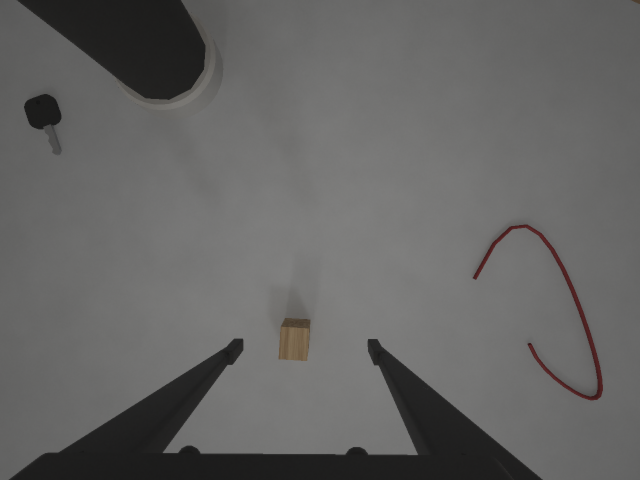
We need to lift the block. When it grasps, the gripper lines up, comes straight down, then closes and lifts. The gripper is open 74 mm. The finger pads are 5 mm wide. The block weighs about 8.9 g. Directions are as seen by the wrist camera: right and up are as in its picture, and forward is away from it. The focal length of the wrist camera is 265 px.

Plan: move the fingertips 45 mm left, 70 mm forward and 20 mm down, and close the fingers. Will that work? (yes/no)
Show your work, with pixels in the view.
Open fingertips: [214, 335] and [300, 335]
Their height above the table: 8 mm
Way in: a finger hits the block at [299, 347].
Answer: no
